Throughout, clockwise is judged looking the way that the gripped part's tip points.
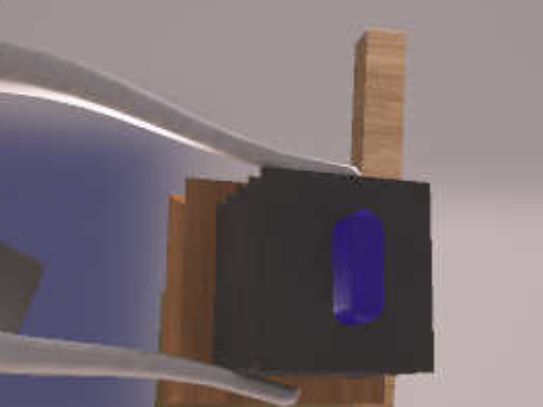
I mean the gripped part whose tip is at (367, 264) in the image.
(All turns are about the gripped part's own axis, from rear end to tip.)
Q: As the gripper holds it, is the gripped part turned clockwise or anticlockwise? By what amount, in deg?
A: 17° clockwise

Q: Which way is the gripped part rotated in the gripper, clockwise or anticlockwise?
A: Clockwise
